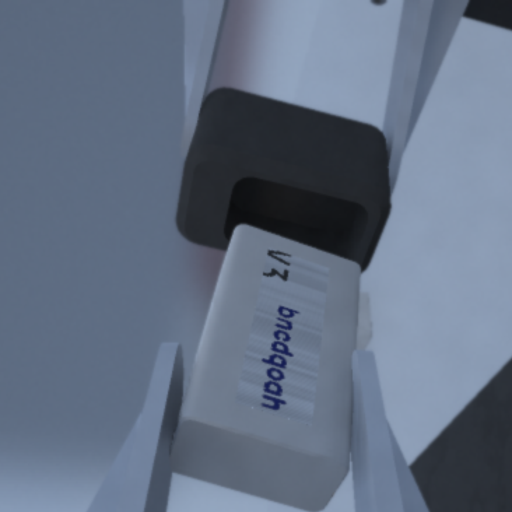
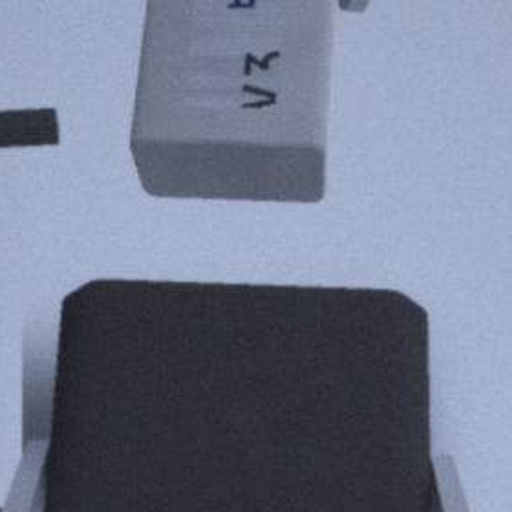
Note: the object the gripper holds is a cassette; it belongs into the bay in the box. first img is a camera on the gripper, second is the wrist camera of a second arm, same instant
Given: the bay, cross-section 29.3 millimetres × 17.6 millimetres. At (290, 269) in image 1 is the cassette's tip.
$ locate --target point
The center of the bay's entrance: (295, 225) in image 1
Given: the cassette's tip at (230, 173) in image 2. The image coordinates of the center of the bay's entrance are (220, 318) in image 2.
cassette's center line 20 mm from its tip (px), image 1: (278, 338)
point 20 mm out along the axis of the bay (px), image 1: (289, 282)
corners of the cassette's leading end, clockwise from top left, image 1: (237, 220), (364, 264), (338, 315), (218, 275)
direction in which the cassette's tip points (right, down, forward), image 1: [0.11, -0.69, 0.71]
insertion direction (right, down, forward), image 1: [0.07, -0.71, 0.71]
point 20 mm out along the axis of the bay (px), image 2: (226, 180)
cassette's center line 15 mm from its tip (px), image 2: (239, 74)
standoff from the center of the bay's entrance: 19.4 mm
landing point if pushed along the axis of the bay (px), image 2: (225, 310)
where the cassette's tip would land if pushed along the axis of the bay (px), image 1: (295, 214)
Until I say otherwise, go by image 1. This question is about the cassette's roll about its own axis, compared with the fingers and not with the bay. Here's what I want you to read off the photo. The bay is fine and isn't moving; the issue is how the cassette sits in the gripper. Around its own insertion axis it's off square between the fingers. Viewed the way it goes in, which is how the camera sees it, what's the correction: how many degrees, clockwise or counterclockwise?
15.9 degrees counterclockwise
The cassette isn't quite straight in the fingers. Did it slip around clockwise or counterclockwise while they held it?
It slipped around clockwise, 15.9 degrees.
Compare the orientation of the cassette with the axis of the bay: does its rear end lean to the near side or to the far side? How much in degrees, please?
0.5° to the near side
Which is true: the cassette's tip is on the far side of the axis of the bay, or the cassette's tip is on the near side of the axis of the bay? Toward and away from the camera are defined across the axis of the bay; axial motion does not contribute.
near side
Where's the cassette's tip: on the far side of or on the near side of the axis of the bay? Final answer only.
near side
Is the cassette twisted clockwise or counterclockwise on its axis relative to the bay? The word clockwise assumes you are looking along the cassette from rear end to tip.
clockwise
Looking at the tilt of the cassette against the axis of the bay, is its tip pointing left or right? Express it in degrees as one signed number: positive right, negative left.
2.7
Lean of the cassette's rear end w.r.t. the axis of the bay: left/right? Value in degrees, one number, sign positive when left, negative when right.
2.7
